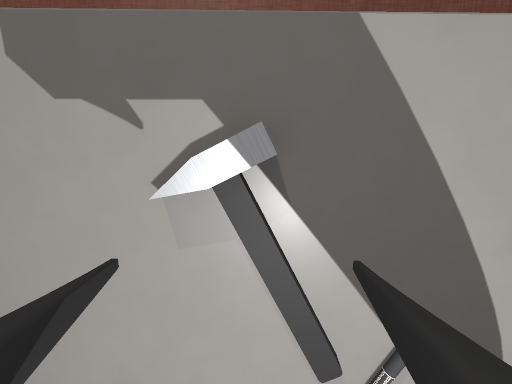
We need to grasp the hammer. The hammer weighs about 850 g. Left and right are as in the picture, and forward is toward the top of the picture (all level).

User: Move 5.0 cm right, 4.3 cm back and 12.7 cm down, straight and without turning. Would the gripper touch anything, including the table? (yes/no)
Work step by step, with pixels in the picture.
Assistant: Path of the gripper's tip: (235, 264) to (301, 241)
Height above the table: 16.4 cm to 3.7 cm
Nothing is in the way.
Answer: no

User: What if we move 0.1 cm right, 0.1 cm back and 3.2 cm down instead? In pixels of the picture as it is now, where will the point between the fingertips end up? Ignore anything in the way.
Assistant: (241, 238)

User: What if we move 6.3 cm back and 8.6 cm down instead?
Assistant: (245, 284)

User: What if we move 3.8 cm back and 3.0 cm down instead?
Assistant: (240, 297)

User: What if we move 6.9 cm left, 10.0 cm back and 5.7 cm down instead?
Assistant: (149, 352)

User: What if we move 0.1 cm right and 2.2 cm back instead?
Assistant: (238, 306)

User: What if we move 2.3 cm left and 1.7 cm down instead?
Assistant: (193, 248)

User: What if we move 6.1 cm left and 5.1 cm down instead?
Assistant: (144, 225)
